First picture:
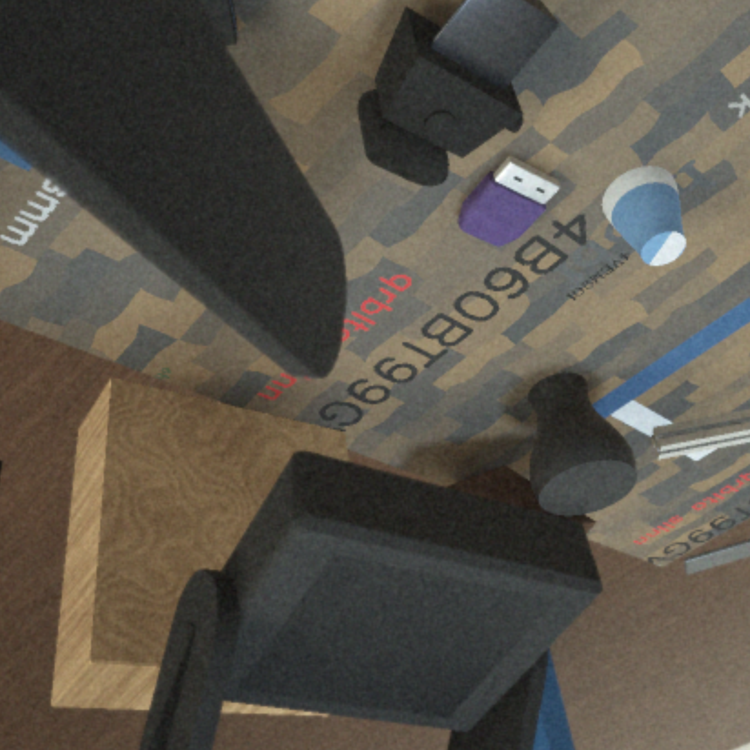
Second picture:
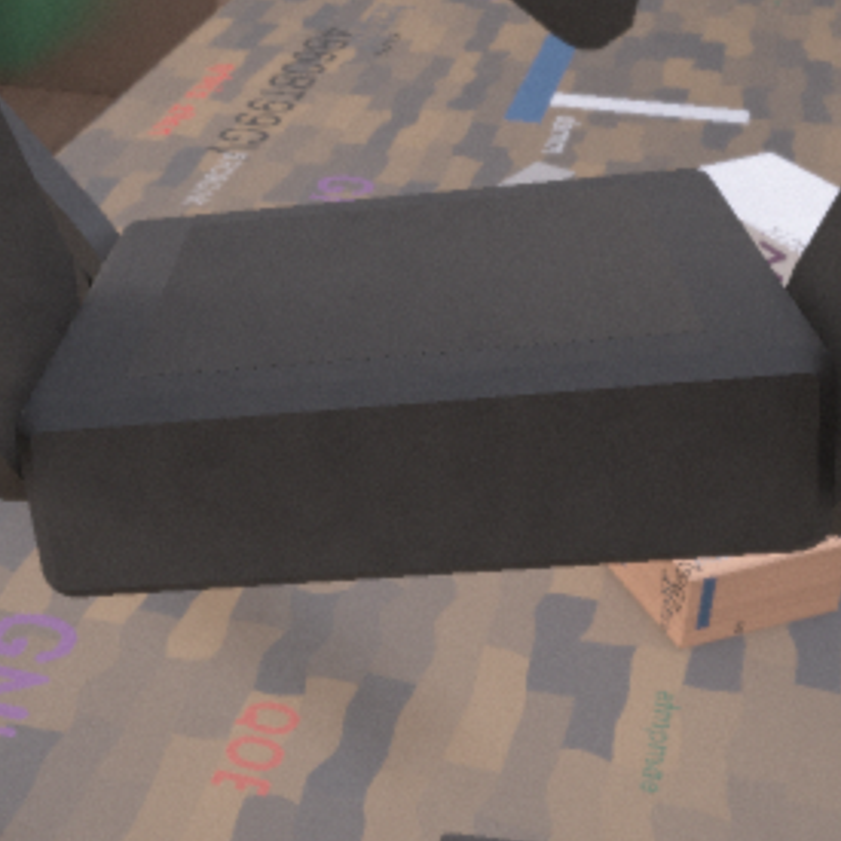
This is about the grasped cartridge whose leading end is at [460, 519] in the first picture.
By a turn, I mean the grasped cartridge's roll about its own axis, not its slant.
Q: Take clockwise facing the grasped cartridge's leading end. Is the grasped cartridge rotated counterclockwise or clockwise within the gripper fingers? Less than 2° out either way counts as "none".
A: clockwise

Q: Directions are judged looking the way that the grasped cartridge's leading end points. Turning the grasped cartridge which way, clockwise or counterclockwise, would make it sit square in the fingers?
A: clockwise
